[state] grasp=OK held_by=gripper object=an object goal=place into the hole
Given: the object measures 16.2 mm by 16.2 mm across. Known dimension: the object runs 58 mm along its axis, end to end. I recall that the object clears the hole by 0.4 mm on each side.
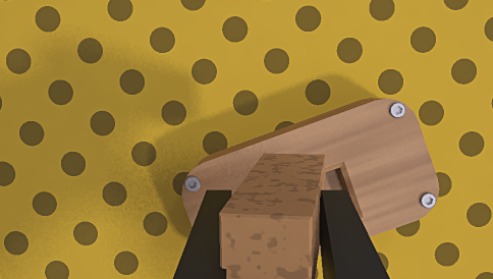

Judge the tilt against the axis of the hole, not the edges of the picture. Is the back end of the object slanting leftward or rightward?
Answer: It slants leftward.
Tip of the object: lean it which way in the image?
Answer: Left
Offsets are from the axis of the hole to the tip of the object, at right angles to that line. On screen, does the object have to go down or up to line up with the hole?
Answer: Down
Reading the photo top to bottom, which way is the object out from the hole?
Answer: Toward the top
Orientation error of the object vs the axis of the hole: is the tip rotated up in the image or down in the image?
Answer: up
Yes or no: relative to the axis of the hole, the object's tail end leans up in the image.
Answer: no
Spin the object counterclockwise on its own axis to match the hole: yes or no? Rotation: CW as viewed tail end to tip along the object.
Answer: yes
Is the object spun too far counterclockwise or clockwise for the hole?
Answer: Clockwise
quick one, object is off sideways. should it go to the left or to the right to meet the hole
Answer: to the right
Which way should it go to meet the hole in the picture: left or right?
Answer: Right
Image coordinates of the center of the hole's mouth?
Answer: [325, 199]
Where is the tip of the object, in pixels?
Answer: [294, 183]
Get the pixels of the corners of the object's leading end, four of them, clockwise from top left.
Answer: [265, 154], [323, 155], [322, 212], [265, 210]
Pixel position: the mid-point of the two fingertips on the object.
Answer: [275, 204]
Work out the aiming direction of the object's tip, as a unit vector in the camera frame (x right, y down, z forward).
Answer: [0.15, -0.20, 0.97]
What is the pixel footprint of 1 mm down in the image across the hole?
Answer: 2.9
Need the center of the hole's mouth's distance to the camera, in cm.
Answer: 20.9 cm
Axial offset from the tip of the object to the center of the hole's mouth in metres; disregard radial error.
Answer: Unclear from nearly end-on: about 0.0270 to 0.0490 m. A look from the side would settle it.
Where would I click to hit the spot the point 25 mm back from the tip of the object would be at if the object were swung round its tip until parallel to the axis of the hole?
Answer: [299, 199]
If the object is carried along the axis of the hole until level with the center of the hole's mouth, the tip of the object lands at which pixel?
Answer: [287, 164]
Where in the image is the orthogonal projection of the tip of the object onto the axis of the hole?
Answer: [342, 227]
